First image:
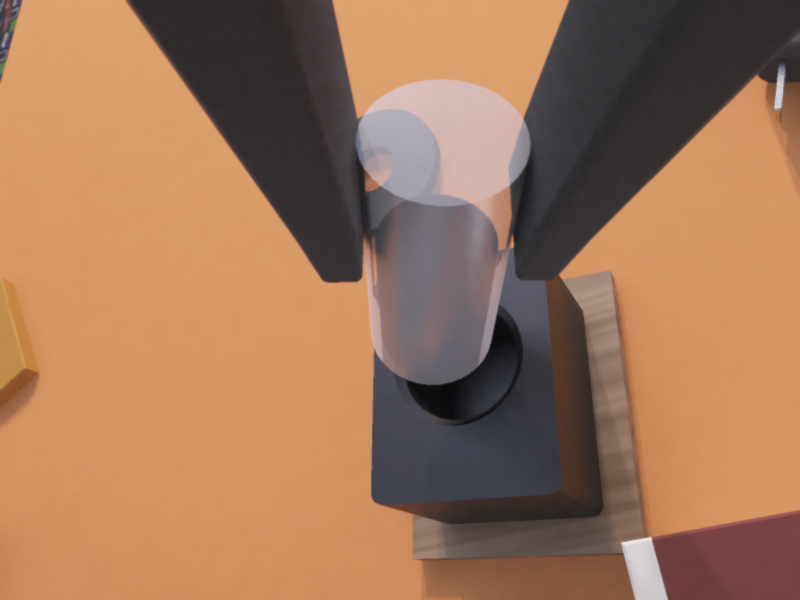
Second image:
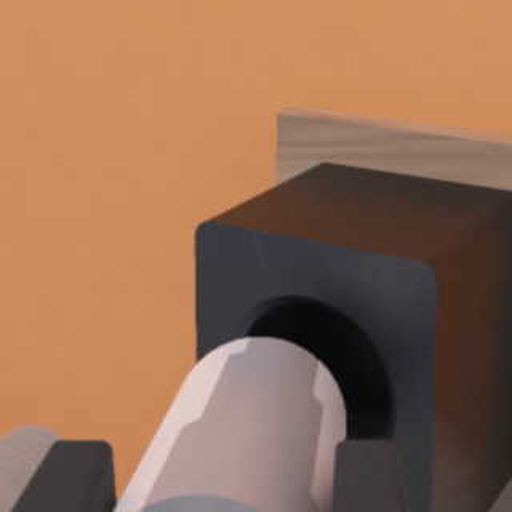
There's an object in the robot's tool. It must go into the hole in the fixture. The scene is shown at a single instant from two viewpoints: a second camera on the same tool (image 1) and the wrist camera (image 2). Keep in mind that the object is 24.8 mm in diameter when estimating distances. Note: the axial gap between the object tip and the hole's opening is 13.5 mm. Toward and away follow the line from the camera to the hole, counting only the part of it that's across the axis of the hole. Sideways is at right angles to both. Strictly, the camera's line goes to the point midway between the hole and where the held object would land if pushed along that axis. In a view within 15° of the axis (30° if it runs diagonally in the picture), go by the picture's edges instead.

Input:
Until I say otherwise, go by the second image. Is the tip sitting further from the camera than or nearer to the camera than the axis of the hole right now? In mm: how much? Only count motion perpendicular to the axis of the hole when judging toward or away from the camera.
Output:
Nearer, 1 mm
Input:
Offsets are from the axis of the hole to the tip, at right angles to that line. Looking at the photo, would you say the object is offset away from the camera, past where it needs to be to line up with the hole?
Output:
No
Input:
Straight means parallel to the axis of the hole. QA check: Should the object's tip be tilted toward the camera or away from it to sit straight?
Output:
The tip should be tilted 25° toward the camera.
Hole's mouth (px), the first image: [456, 357]
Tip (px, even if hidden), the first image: [431, 332]
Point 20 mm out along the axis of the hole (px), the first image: [418, 328]
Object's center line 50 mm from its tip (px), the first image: [441, 166]
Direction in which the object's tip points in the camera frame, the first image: [0.01, 0.54, 0.84]
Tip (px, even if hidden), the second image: [260, 420]
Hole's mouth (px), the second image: [307, 390]
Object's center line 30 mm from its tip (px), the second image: [233, 508]
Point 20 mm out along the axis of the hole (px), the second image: [236, 449]
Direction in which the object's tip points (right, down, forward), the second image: [0.00, -0.01, 1.00]
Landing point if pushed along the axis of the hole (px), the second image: [306, 382]
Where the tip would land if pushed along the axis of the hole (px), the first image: [455, 352]
